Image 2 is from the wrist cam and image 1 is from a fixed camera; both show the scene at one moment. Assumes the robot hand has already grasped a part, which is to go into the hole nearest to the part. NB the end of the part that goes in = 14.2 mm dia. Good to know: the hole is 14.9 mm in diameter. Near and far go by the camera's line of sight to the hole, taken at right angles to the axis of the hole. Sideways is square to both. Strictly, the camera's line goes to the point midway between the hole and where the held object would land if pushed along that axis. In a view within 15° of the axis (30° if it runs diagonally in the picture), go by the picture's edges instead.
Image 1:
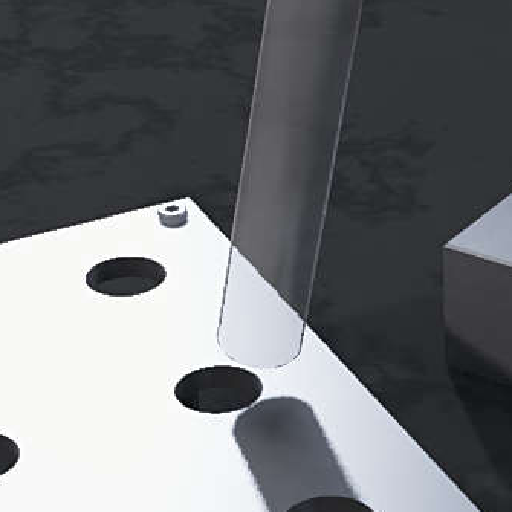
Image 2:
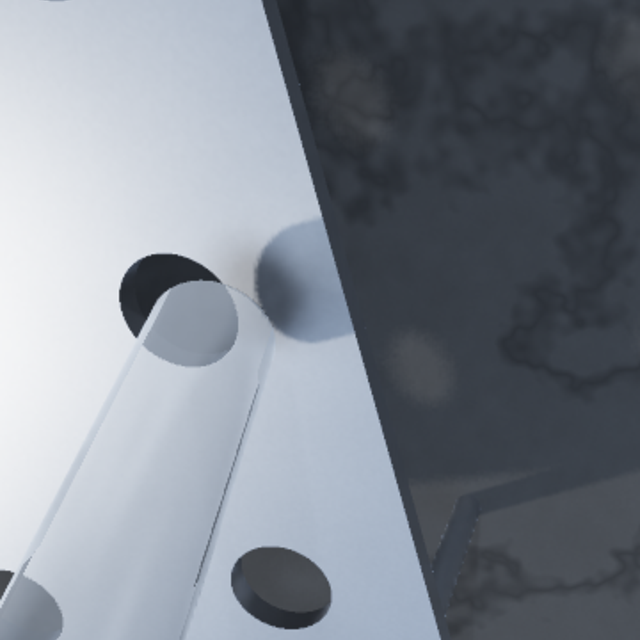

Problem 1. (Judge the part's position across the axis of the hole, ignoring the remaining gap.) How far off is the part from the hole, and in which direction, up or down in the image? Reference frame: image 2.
4 mm down

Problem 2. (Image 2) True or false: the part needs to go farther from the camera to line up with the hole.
True

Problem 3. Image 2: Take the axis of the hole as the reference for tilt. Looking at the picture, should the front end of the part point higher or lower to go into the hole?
lower

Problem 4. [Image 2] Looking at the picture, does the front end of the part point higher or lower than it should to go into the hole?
higher

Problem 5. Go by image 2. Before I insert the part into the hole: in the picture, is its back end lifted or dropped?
Dropped

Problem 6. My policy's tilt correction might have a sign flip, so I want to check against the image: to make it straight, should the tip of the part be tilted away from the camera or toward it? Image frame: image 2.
The tip should be tilted toward the camera.

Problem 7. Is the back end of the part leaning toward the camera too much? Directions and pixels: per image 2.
Yes

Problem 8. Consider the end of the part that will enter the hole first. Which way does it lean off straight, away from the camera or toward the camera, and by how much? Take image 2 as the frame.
Away from the camera, 3°
